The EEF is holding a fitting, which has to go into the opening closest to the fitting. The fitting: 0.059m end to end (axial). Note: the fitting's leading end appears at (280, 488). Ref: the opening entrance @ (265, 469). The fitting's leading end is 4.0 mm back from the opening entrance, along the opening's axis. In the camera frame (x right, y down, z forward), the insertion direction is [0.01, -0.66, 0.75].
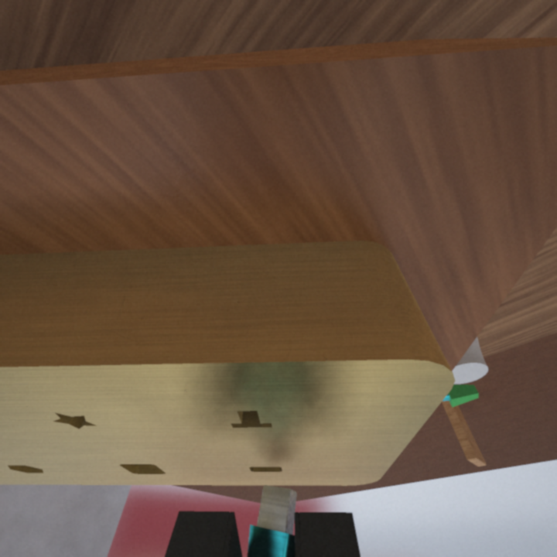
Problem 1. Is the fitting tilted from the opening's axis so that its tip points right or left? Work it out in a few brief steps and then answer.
Tip at (280, 488)
10 mm back along its center line: (273, 539)
If it were straight, that would be at (279, 539)
The difference has a component of 6.5 px left
At about 4.1 px/mm, that's 6.5 / 4.1 = 1.6 mm
Its back end leans asin(1.6 / 10) = 9° that way, so its tip points right
Answer: right
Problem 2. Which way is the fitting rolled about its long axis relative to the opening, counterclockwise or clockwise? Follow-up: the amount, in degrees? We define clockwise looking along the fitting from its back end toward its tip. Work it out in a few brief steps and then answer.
Across its tip, its midline runs from (267, 486) to (293, 490)
Matched to the opening, that would run from (265, 485) to (294, 491)
So it's rolled about 23° counterclockwise
Answer: counterclockwise, 23 deg
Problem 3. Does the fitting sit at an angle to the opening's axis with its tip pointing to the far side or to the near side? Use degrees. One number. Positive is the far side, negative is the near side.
-5
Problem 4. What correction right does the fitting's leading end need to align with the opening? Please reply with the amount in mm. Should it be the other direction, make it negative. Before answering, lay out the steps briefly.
Tip at (280, 488), opening at (265, 469)
Gap along the axis ≈ 4.0 mm
Pushed straight in, it lands at (280, 470)
Its miss has a component of 14.4 px right
Scale that way ≈ 3.56 px/mm
Offset = 14.4 / 3.56 = 4.0 mm
Answer: -4.0
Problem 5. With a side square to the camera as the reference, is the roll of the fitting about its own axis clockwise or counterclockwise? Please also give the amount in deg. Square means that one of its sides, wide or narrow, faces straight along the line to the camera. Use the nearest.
counterclockwise, 28 deg
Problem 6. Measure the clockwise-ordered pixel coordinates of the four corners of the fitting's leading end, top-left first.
(263, 484), (290, 488), (296, 492), (270, 487)
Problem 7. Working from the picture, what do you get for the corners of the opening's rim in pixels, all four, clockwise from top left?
(248, 466), (281, 466), (282, 471), (251, 471)
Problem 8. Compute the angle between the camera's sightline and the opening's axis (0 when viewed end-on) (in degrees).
77 deg
